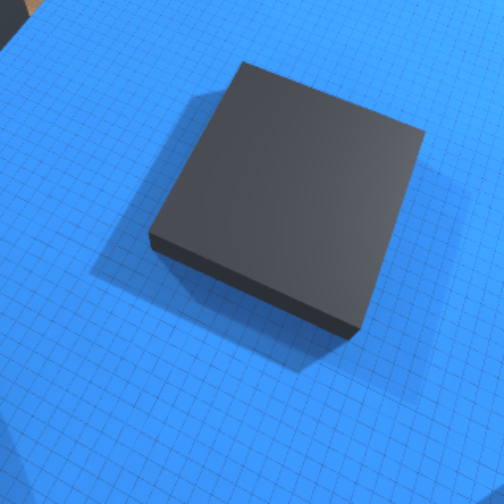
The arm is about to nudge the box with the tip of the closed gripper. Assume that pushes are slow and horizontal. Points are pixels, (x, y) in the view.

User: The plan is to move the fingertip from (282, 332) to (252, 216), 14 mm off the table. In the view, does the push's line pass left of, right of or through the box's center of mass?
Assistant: Left of it

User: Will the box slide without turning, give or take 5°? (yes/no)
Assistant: no
